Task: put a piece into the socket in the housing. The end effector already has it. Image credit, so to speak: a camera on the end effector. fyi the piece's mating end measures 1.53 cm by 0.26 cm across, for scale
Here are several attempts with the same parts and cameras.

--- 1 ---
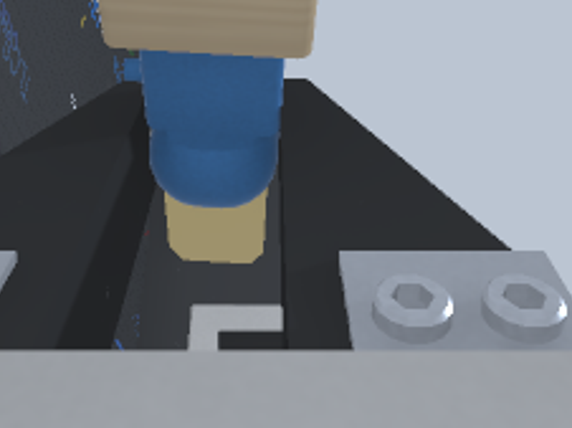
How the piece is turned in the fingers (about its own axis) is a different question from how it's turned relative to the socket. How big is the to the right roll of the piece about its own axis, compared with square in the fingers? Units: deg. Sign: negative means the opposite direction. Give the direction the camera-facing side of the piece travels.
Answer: -3
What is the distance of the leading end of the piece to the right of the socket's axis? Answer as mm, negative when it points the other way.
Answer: -7.6
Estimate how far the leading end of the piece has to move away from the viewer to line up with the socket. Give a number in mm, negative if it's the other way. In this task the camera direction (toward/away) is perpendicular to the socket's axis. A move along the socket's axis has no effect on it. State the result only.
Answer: 0.2
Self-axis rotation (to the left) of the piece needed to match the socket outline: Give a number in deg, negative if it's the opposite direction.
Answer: -3
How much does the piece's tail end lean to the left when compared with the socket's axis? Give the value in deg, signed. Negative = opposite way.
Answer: -2
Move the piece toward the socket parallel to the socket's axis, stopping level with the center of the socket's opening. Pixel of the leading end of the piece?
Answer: [223, 345]

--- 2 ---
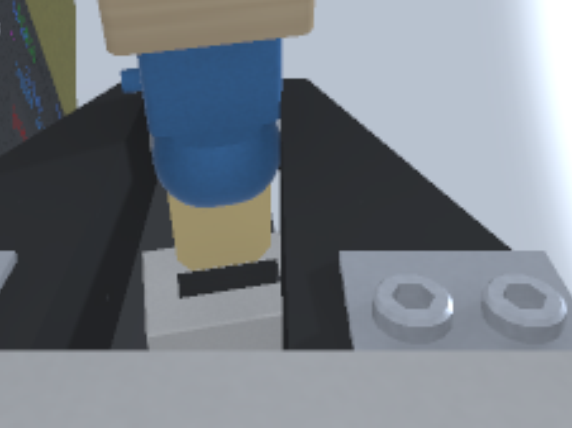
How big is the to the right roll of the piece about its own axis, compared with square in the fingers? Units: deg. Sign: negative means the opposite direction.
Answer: 10
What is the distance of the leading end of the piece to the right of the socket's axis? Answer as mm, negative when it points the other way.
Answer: -0.6
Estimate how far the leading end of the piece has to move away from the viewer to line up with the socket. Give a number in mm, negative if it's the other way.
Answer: -0.2
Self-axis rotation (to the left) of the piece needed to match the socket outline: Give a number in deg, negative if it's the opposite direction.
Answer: 0
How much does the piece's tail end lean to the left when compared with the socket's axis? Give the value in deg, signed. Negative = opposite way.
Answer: 0
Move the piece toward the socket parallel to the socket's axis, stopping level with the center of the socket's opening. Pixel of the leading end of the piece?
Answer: [225, 277]

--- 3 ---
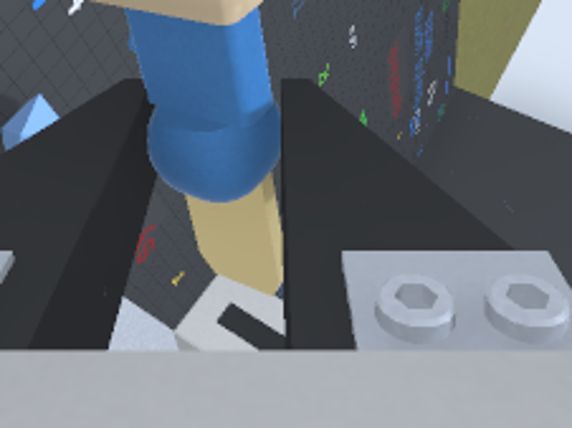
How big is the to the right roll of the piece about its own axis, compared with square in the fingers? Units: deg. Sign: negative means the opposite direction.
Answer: -32
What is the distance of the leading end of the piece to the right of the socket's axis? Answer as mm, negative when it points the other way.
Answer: -1.1
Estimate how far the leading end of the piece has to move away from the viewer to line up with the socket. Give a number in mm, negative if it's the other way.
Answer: 1.3
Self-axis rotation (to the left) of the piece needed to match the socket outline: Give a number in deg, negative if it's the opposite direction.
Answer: 3
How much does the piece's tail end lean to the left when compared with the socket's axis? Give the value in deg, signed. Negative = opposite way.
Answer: 3
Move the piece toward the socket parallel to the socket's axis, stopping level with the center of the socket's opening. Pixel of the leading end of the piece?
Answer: [255, 343]

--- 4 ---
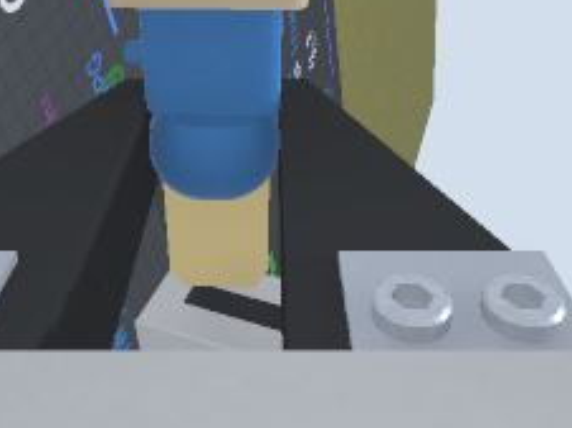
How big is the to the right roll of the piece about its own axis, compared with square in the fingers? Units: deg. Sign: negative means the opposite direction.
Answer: 0
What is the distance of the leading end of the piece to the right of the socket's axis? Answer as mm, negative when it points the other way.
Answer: -2.3
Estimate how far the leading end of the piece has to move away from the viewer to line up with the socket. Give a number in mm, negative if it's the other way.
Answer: -1.4
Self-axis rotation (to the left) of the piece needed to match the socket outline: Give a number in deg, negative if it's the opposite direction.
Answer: 21
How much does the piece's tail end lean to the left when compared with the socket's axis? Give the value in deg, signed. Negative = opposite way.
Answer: -3
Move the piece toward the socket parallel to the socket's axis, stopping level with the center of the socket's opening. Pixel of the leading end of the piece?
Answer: [222, 301]

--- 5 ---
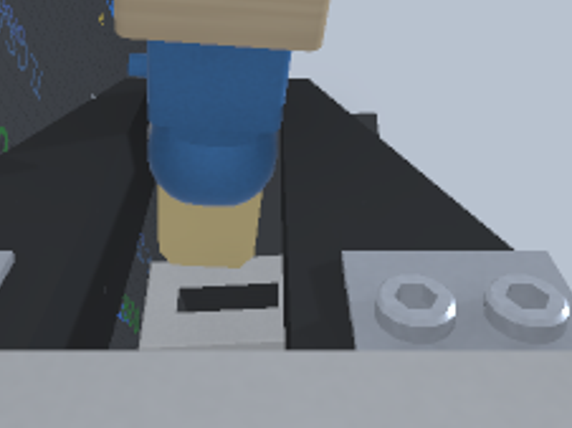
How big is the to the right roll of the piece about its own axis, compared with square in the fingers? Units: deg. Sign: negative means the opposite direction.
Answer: 0
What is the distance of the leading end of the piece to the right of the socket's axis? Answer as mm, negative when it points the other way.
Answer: -2.0
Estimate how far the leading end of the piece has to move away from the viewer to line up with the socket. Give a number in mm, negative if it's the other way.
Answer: -2.9
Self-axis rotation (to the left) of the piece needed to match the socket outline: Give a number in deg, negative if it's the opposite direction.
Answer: 0
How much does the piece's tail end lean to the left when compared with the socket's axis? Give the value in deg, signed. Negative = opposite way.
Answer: -11
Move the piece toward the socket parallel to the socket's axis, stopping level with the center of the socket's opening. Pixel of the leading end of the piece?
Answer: [212, 287]

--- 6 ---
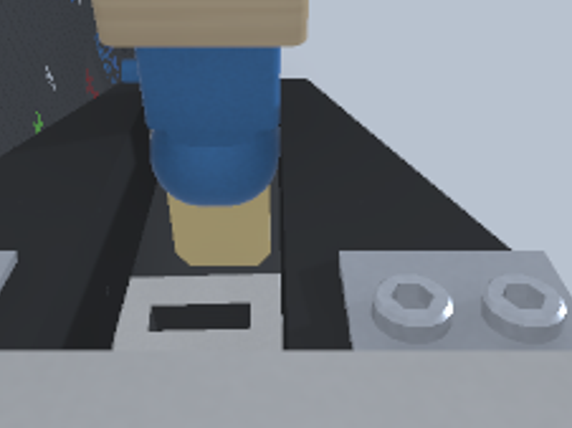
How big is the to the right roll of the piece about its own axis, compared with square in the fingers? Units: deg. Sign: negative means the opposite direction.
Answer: 0
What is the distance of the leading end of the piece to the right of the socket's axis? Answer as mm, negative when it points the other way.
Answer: 5.4
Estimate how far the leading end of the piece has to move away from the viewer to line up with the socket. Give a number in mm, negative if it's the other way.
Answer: -3.3
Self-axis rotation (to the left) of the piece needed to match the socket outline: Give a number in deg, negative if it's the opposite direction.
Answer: -1
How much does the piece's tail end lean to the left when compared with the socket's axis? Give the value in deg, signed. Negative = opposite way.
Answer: -1
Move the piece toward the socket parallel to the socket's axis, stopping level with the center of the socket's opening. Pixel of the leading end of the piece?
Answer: [228, 293]
